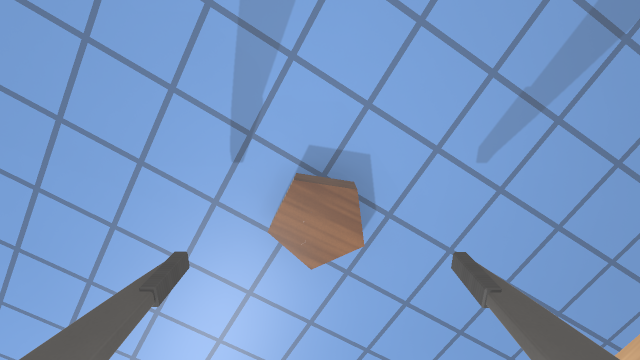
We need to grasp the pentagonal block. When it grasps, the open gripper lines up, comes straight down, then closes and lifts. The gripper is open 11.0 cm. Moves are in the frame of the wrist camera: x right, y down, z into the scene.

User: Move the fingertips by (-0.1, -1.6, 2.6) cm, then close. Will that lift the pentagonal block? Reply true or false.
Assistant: true
